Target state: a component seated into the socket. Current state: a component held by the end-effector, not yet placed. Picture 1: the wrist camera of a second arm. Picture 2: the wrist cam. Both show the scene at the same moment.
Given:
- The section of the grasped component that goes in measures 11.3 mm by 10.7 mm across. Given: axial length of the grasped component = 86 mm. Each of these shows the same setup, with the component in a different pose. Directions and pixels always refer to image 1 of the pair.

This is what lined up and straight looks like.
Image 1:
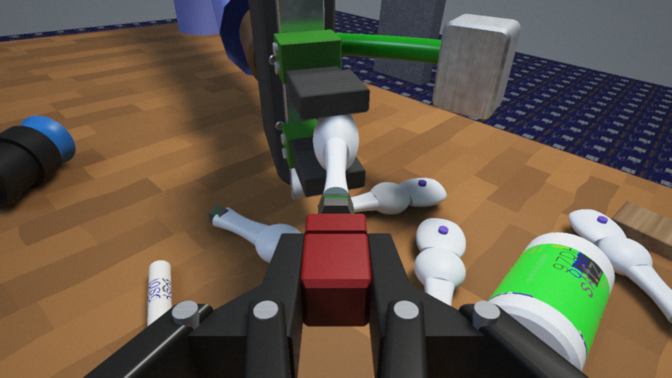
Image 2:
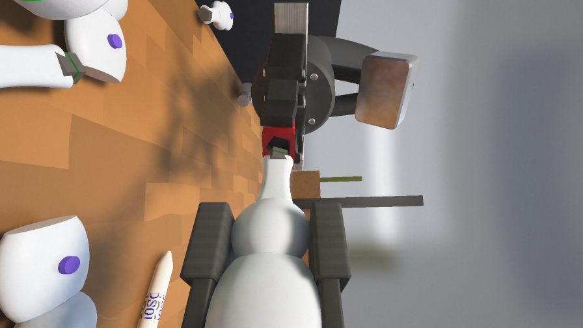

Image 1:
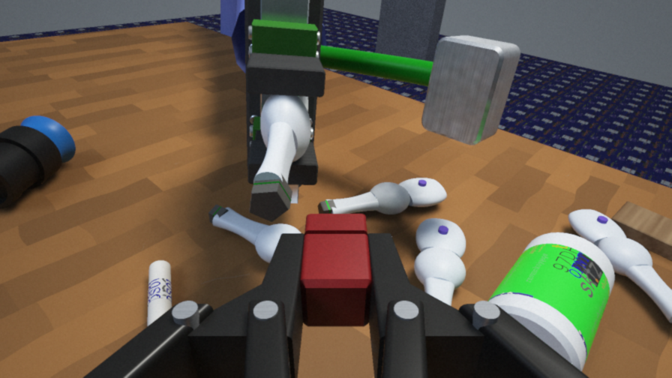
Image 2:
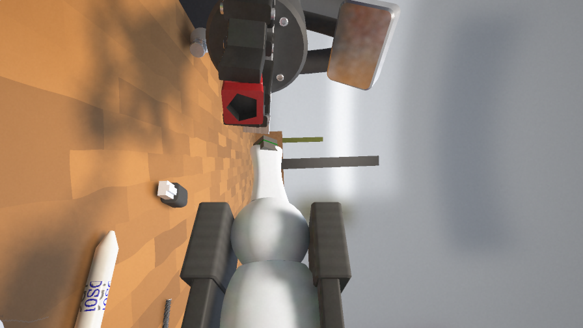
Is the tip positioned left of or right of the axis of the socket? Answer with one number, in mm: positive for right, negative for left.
-19
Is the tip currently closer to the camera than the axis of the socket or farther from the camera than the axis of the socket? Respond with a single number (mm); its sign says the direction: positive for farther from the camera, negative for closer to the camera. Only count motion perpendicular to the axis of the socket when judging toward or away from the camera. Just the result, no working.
-7
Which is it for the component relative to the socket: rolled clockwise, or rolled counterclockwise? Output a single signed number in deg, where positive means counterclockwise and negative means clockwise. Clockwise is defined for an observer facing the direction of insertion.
-6
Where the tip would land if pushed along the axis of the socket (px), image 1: (267, 209)

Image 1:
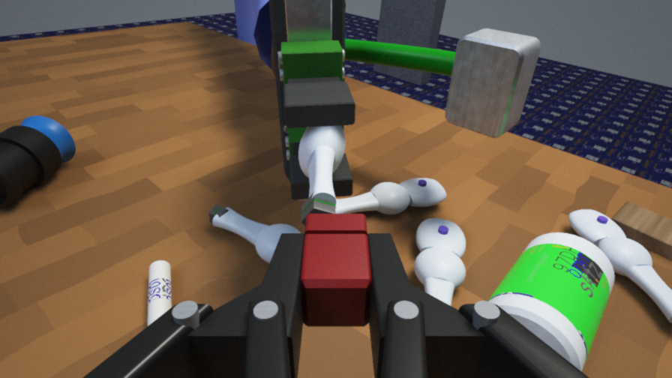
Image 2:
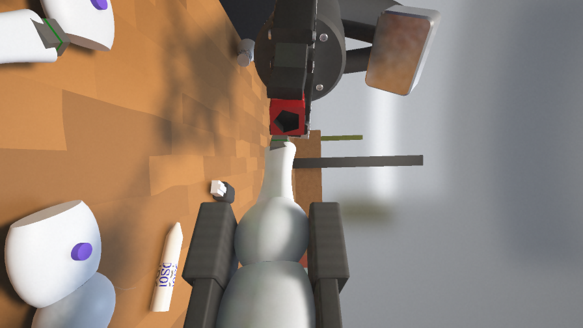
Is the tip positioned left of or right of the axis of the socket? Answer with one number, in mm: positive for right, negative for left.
-5
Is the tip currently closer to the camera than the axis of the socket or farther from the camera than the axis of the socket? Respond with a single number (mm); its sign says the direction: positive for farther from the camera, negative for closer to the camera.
3
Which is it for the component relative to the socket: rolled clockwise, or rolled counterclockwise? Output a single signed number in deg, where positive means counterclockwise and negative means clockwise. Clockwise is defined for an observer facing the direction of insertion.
20
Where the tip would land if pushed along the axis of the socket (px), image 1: (318, 245)
